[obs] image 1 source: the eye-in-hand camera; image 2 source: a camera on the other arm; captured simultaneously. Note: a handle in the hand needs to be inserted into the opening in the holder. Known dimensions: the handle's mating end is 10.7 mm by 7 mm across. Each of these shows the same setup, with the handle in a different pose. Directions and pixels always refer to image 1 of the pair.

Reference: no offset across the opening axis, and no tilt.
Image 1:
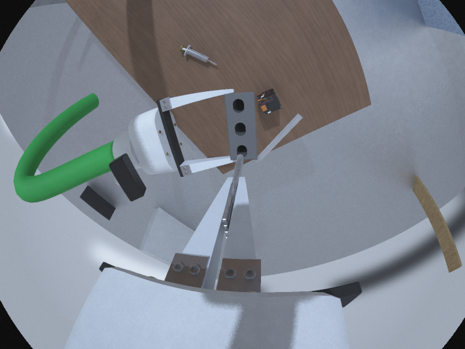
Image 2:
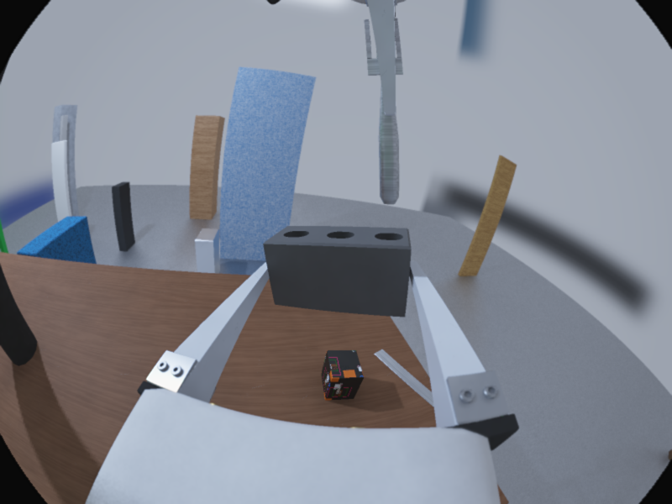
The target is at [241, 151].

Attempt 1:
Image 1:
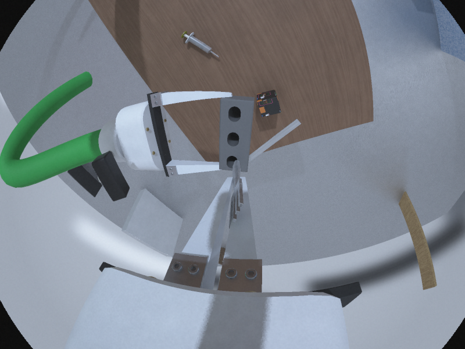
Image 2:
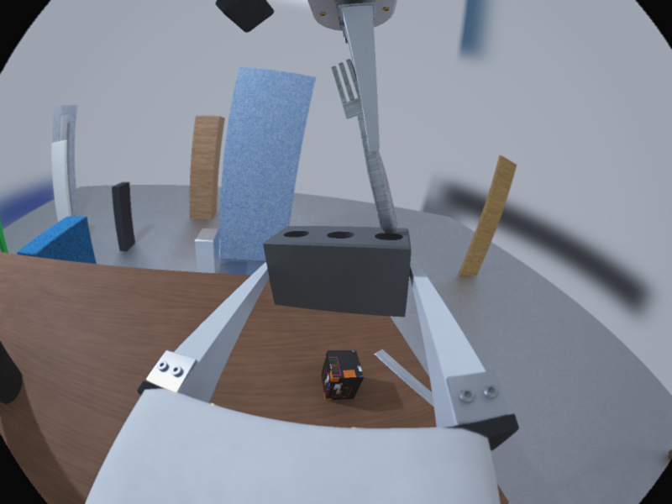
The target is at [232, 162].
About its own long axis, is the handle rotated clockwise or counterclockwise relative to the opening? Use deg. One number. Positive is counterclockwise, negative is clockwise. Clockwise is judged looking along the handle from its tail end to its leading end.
-15.8
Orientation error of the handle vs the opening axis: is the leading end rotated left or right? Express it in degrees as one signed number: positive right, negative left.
-2.7
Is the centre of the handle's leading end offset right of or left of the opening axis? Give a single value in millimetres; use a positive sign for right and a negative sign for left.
5.5
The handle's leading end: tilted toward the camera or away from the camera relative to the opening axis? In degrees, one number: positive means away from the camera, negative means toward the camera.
13.8
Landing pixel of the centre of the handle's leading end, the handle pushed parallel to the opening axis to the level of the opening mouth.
[236, 163]

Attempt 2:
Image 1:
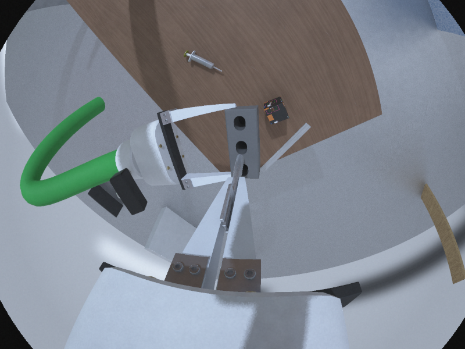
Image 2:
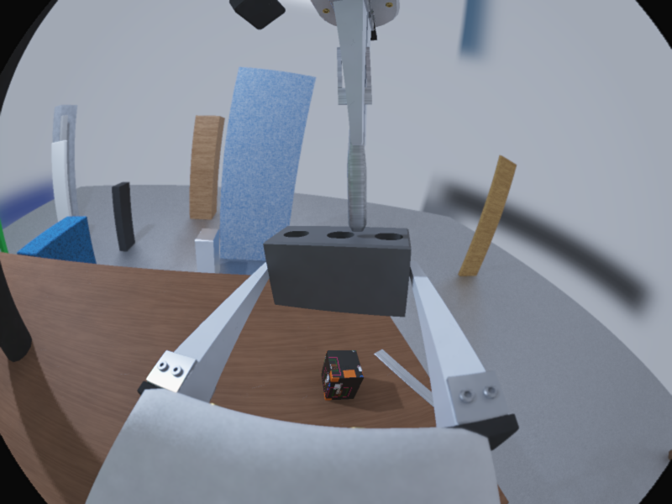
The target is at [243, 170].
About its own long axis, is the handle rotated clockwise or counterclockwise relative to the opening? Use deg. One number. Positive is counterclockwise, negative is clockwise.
10.3
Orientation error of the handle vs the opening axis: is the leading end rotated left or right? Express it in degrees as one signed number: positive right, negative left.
-3.4
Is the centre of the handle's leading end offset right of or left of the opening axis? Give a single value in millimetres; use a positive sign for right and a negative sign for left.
-7.2
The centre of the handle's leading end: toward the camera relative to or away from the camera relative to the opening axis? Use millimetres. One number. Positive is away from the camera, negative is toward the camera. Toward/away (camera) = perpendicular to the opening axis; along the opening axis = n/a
-16.5
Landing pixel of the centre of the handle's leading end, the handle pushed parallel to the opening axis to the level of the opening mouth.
[241, 156]
